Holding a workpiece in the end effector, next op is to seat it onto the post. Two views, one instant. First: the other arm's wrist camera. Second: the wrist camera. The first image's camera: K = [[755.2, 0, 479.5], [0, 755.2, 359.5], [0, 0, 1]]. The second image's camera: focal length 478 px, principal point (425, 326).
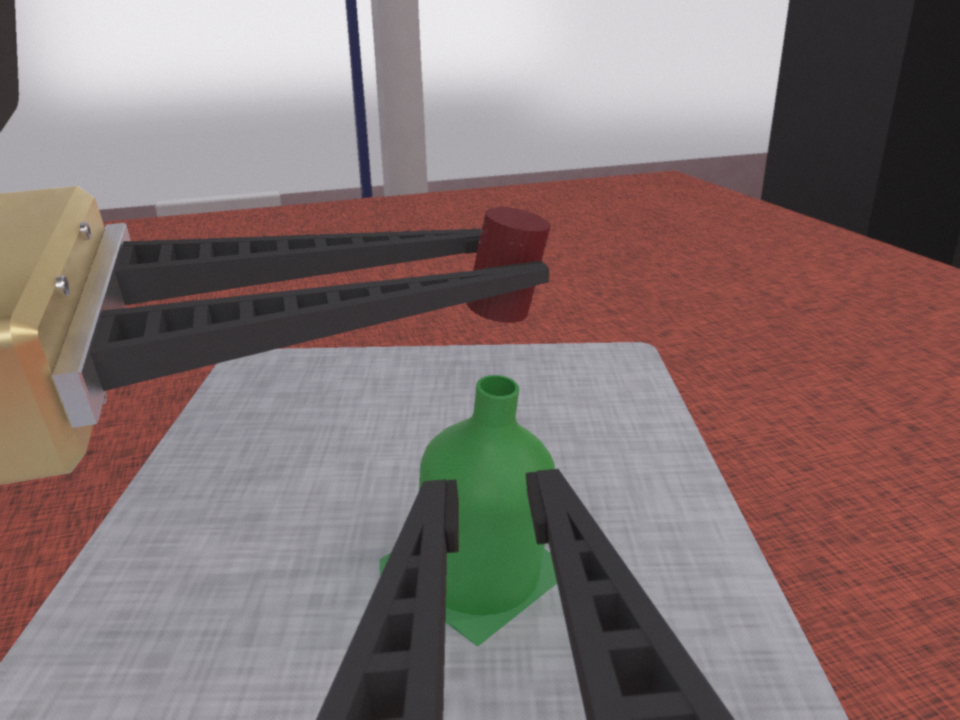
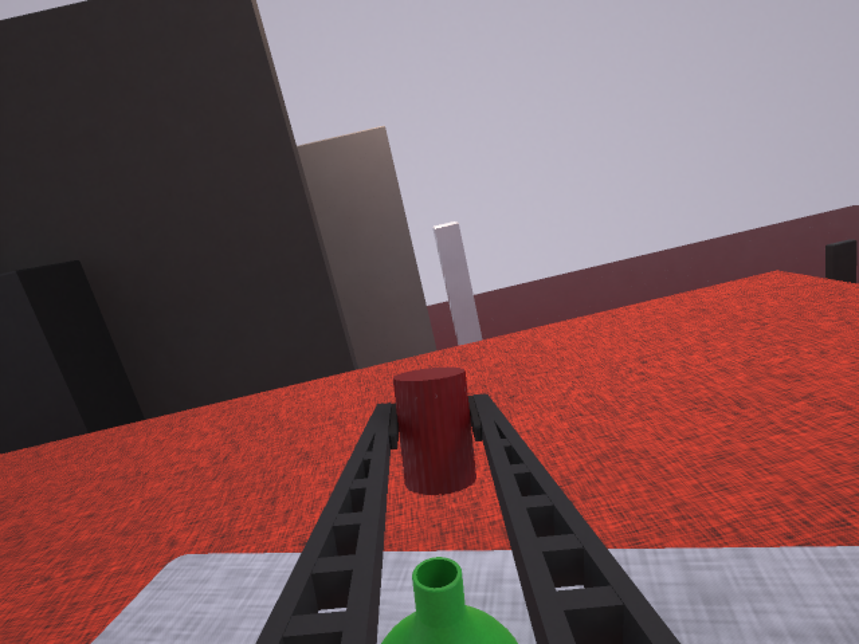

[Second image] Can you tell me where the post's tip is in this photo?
(436, 573)
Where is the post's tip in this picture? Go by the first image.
(497, 386)
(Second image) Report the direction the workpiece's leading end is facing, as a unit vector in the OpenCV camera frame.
[0.11, 0.99, 0.06]
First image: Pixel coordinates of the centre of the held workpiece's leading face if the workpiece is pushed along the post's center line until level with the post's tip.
(488, 393)
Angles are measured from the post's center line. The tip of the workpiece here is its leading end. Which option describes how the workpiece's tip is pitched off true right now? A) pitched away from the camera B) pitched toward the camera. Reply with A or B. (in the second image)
B
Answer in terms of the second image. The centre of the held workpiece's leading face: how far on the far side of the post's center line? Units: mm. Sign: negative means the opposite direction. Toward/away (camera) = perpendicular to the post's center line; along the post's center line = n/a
-5
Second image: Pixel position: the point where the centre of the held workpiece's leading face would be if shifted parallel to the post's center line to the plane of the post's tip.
(451, 582)
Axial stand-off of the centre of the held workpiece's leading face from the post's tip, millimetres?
32 mm
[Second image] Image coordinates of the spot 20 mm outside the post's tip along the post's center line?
(430, 510)
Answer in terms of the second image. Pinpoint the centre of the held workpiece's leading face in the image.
(440, 480)
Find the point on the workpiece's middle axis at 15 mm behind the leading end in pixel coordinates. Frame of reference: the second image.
(434, 425)
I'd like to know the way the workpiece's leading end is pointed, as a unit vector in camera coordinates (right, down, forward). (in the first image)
[-0.20, 0.86, 0.47]
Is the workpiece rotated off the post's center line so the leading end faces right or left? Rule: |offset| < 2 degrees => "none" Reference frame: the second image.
none
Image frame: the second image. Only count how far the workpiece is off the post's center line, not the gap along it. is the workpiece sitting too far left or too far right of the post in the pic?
too far right
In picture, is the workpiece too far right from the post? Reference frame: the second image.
Yes
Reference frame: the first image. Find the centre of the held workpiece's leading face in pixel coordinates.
(497, 308)
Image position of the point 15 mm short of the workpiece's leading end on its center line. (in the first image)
(507, 263)
